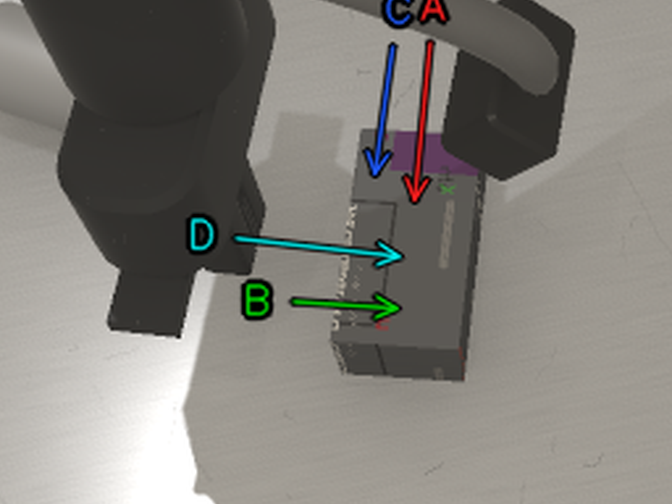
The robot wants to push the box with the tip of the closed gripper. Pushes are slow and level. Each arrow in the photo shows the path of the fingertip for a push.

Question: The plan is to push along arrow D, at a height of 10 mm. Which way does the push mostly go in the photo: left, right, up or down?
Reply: right

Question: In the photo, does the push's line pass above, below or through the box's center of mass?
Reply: Through it

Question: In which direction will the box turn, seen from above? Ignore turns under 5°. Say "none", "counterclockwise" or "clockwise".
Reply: none
